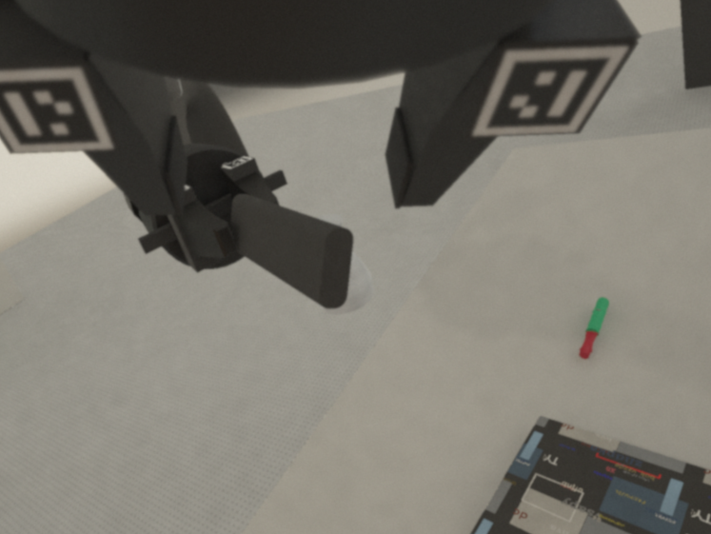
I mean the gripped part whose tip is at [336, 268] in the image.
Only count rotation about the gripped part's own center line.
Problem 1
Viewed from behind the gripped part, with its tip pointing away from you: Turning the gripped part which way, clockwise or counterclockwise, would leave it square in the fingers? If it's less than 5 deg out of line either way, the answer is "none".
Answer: clockwise

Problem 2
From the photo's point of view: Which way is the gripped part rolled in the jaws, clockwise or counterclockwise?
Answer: clockwise
